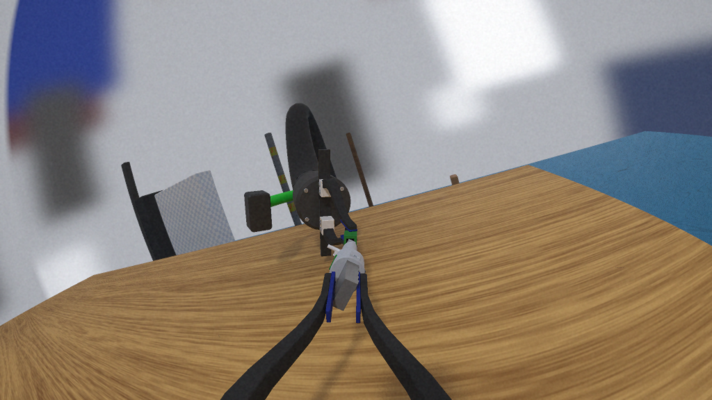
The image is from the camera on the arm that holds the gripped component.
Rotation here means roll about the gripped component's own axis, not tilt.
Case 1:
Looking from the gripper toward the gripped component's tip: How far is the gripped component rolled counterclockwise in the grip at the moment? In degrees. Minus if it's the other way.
-25
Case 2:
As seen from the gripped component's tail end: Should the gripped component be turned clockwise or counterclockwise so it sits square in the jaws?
Counterclockwise
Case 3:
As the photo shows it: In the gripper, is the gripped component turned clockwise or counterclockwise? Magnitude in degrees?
25° clockwise
